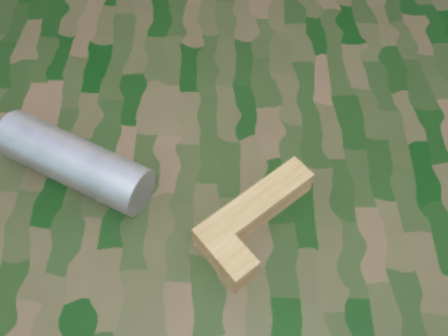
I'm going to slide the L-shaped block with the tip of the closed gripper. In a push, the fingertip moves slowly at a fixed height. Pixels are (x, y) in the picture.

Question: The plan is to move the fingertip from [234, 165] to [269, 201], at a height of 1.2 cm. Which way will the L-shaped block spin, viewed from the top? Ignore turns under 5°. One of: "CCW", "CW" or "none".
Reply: CW
